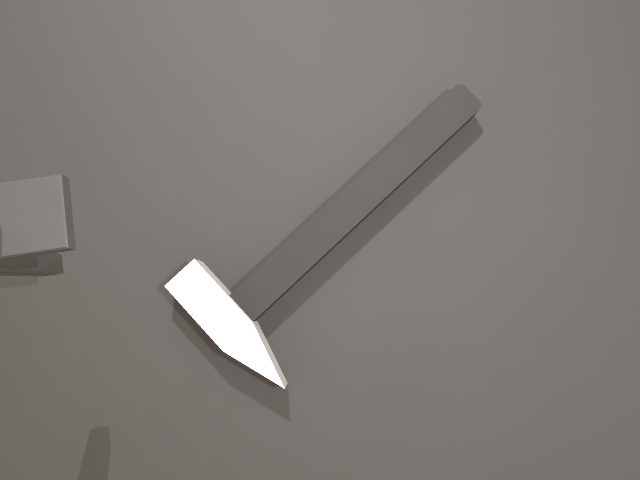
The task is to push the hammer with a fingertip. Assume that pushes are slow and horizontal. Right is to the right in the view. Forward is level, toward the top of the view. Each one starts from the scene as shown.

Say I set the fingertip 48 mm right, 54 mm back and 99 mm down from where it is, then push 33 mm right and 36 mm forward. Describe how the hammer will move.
It slides along with almost no turn.

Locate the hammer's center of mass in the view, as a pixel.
[241, 303]

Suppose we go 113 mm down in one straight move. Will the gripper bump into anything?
Yes.
